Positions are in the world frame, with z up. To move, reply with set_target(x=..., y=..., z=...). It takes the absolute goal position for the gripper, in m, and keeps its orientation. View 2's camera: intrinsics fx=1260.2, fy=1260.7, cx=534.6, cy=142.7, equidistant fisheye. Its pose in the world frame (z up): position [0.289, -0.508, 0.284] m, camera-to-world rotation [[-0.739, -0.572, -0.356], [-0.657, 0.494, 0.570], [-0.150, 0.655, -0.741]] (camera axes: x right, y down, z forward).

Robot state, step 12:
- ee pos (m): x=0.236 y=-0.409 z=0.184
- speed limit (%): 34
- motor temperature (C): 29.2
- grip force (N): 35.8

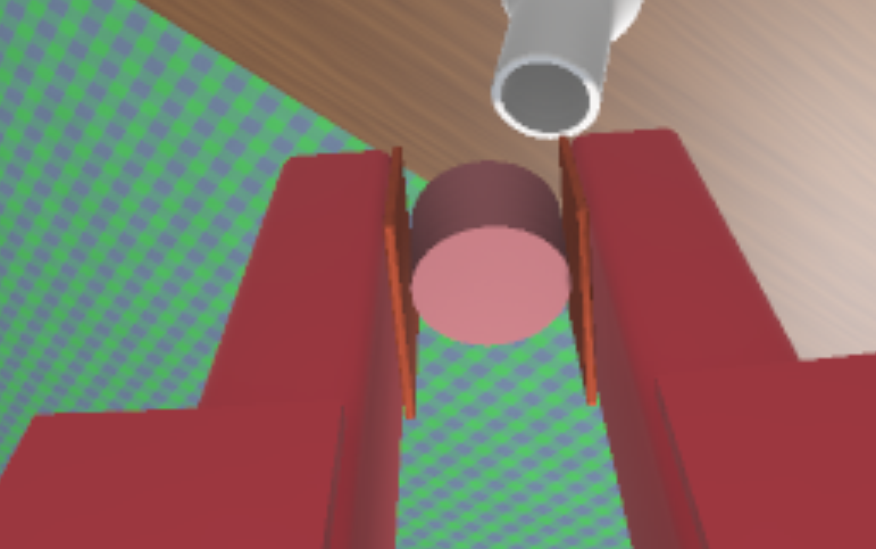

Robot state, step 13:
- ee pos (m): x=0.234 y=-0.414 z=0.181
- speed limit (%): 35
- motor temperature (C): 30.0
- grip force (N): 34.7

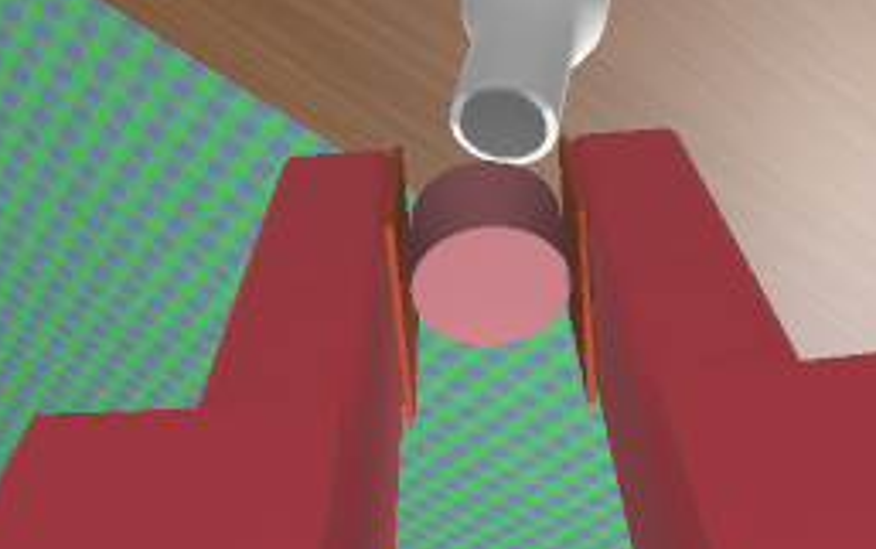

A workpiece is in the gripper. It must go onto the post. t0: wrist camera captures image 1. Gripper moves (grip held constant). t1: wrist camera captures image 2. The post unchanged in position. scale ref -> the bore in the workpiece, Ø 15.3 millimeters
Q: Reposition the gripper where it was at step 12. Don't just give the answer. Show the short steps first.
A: Now at x=0.234 y=-0.414 z=0.181
Move by x=0.002 y=0.005 z=0.003
x: 0.234 + 0.002 = 0.236
y: -0.414 + 0.005 = -0.409
z: 0.181 + 0.003 = 0.184
So: set_target(x=0.236, y=-0.409, z=0.184)
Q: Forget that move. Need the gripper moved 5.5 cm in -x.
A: set_target(x=0.179, y=-0.414, z=0.181)
